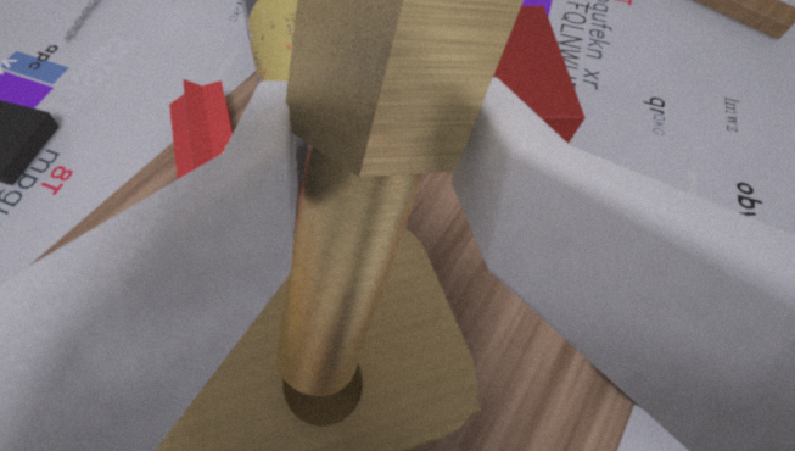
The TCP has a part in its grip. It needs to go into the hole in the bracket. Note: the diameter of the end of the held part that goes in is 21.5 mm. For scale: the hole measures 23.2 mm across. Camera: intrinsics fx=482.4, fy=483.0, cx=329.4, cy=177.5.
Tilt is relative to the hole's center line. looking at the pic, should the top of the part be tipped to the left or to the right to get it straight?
left
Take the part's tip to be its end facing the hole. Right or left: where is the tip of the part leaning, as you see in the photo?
left
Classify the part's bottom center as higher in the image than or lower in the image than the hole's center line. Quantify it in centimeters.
Higher, 0.3 cm
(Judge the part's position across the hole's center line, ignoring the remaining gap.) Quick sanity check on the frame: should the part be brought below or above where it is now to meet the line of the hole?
Below
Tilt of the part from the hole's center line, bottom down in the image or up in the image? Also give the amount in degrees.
Down, 19°
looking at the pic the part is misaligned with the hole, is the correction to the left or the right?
to the right
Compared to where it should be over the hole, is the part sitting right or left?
left
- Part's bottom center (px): [316, 356]
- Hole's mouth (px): [322, 381]
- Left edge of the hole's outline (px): [282, 381]
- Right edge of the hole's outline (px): [363, 381]
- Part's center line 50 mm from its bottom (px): [351, 215]
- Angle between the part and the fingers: 84°
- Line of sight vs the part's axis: 33°
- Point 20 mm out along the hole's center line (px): [321, 365]
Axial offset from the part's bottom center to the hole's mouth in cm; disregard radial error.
Unclear from nearly end-on: probably 1.3 to 3 cm. A look from the side would settle it.
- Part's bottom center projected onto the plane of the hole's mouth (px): [318, 370]
